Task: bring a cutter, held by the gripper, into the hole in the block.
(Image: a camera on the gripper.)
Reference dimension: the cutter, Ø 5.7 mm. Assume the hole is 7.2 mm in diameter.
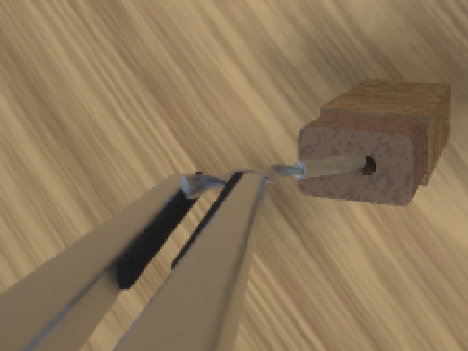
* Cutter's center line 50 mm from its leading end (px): (259, 176)
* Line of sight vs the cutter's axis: 36 degrees
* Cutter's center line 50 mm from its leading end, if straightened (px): (306, 220)
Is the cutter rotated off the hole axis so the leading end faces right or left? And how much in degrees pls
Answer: Right, 19 degrees
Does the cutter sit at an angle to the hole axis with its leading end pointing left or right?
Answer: Right
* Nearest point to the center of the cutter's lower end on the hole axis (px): (360, 172)
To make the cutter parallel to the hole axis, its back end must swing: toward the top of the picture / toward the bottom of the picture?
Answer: Down
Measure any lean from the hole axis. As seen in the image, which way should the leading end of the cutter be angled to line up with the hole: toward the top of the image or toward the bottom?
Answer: top
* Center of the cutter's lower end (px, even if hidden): (360, 160)
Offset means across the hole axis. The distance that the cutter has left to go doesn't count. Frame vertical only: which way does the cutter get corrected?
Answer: Toward the bottom
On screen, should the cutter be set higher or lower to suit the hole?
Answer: lower
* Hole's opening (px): (366, 165)
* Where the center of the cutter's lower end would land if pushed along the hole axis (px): (366, 153)
